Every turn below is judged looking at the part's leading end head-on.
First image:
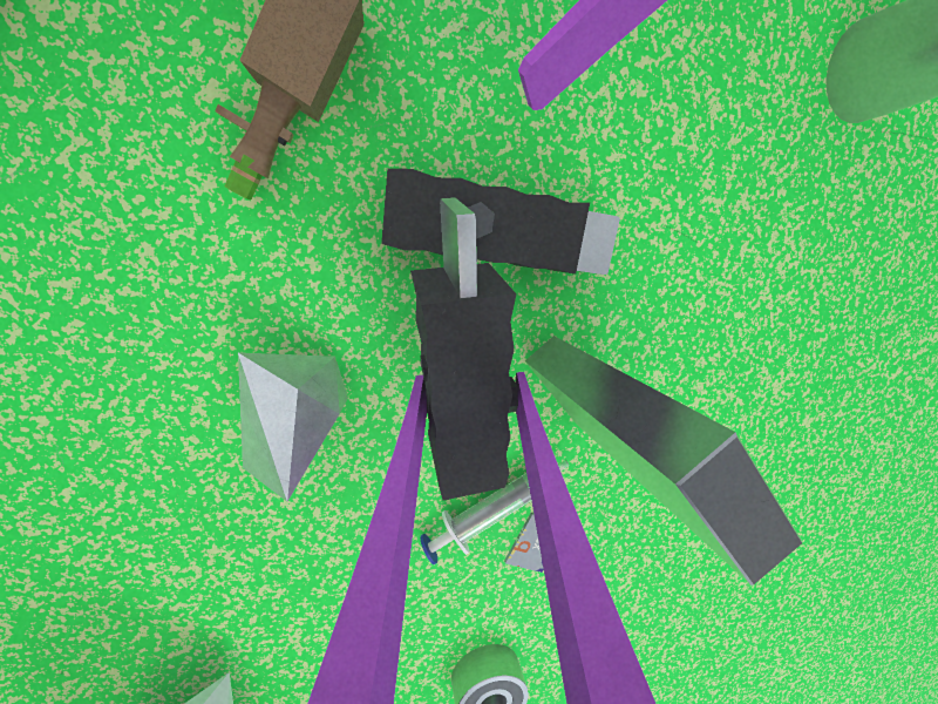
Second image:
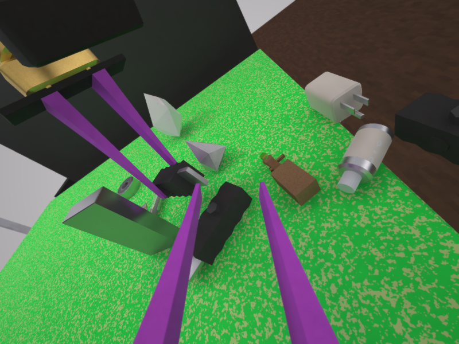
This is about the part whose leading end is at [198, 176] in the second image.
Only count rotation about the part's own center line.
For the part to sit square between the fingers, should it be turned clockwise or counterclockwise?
Clockwise
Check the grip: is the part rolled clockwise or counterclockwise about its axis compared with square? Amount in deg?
Counterclockwise, 12°
